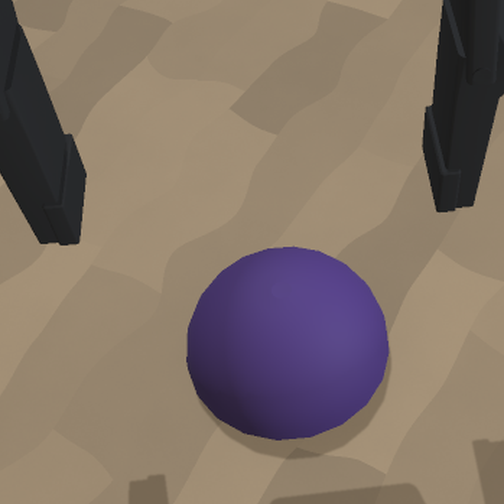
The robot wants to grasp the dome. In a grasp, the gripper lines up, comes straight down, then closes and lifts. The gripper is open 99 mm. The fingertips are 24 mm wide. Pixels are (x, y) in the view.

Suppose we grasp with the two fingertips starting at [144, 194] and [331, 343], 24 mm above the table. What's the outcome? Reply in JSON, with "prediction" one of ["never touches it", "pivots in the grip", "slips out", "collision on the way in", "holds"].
{"prediction": "collision on the way in"}
